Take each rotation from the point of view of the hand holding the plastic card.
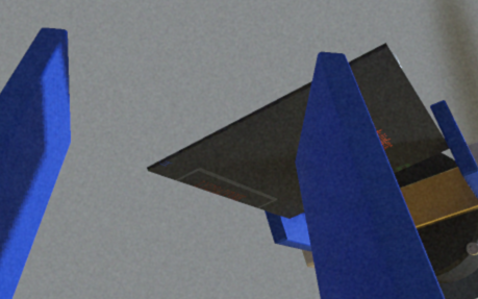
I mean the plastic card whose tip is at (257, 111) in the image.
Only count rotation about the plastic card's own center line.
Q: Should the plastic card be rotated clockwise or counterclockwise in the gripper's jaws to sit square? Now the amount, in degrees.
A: 3° counterclockwise
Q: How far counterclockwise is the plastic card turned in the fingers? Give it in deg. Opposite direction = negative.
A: -3
